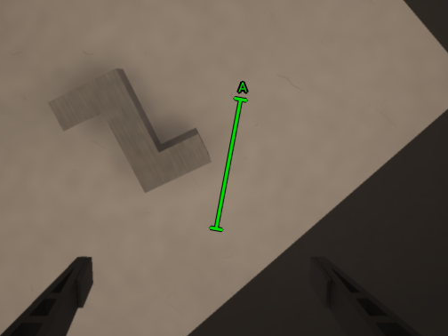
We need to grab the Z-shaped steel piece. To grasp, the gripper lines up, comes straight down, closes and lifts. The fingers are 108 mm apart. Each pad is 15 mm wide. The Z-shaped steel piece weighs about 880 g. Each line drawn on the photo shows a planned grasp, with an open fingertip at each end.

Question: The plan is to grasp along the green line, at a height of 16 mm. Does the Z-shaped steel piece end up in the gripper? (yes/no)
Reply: no
